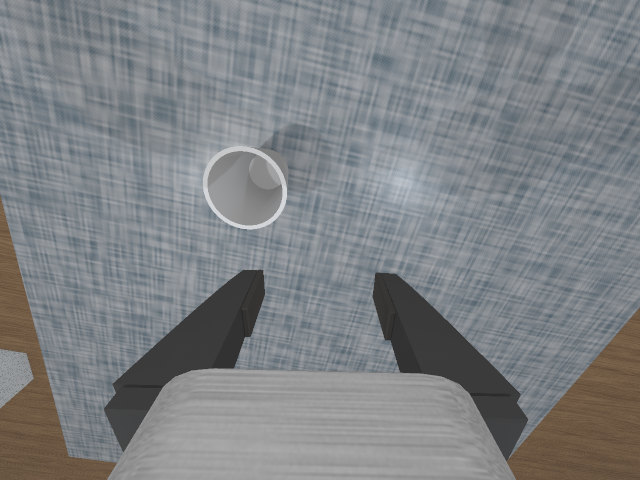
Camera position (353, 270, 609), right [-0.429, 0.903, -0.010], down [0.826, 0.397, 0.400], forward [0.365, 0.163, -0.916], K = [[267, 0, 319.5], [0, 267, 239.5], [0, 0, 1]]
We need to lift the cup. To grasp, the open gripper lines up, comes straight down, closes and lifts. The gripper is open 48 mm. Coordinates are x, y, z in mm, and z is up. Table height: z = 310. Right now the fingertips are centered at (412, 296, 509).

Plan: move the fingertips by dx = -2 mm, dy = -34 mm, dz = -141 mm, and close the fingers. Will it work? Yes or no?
Yes
